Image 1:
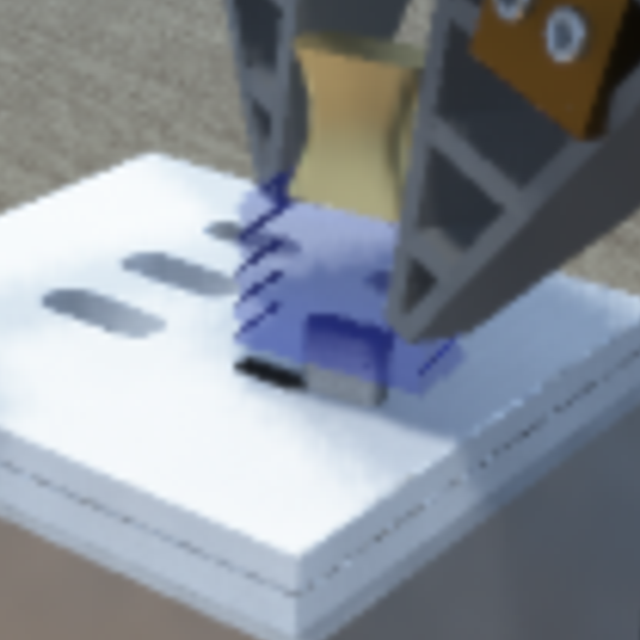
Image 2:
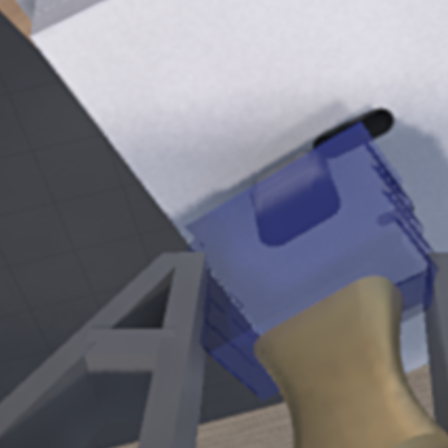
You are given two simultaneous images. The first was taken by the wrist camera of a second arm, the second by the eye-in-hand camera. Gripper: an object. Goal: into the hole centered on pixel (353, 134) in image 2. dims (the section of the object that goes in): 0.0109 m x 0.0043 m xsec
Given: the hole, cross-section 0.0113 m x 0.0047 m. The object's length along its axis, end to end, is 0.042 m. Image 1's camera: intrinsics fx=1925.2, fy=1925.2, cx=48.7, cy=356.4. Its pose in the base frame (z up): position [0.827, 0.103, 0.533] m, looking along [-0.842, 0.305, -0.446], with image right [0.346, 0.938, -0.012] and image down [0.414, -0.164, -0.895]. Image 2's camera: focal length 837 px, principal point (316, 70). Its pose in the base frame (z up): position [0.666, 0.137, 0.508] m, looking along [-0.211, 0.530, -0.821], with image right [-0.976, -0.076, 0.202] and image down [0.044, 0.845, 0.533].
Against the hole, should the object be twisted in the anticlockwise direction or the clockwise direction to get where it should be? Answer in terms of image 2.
clockwise
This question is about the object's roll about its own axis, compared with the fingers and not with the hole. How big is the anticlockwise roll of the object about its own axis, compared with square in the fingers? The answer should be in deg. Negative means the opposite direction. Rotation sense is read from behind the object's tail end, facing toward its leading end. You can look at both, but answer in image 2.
30
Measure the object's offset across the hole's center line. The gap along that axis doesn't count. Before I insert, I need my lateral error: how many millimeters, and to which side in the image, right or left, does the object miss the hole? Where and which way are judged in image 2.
9.6 mm, left
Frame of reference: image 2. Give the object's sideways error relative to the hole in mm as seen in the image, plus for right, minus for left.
-9.6 mm
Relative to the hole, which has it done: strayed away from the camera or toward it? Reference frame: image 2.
away
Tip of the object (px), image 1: (344, 391)
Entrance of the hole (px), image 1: (273, 374)
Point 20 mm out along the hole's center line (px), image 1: (279, 223)
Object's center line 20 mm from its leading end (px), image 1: (354, 236)
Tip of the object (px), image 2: (287, 174)
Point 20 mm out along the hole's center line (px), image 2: (397, 244)
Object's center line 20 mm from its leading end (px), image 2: (319, 292)
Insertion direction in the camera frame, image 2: [-0.20, -0.53, 0.82]
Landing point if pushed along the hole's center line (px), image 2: (286, 171)
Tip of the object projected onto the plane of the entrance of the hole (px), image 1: (344, 396)
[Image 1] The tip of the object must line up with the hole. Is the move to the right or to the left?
Left
